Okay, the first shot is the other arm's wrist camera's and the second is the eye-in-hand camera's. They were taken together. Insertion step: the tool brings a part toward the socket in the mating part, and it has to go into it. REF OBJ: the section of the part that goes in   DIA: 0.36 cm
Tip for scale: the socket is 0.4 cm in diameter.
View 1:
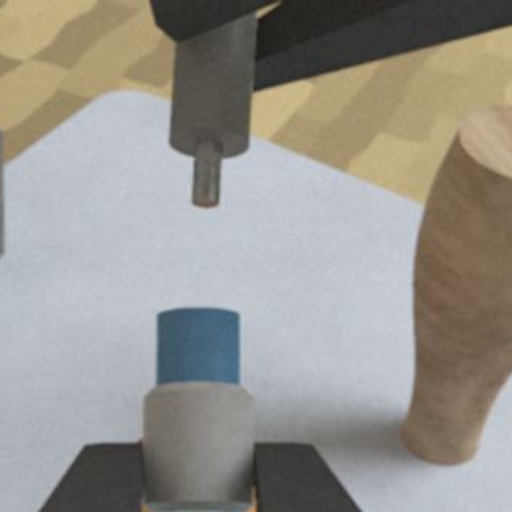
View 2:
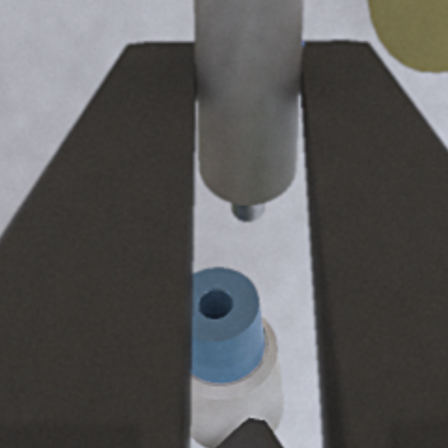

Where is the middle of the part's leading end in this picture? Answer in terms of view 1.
(205, 203)

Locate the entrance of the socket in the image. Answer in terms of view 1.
(198, 315)

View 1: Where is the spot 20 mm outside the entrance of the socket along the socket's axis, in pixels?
(197, 156)

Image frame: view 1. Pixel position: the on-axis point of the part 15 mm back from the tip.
(212, 92)

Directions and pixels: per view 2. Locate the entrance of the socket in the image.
(215, 303)

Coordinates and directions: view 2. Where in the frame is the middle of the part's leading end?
(247, 209)

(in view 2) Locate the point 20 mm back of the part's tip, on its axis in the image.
(248, 92)

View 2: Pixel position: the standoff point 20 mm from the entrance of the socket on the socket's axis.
(198, 198)

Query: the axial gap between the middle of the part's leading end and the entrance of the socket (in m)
0.016

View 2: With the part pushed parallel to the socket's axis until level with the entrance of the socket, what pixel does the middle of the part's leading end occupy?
(257, 289)

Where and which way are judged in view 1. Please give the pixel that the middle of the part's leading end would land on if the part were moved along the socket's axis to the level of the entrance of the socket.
(205, 324)

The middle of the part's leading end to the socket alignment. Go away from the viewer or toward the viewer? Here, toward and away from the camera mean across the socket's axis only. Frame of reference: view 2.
Toward

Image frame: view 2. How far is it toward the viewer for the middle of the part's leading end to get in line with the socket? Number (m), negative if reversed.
0.001

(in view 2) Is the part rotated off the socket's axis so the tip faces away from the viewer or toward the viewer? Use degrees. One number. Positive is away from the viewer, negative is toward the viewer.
2

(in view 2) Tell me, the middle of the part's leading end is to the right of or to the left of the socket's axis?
Right

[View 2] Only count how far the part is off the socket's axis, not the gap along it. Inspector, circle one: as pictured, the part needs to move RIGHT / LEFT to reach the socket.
Left
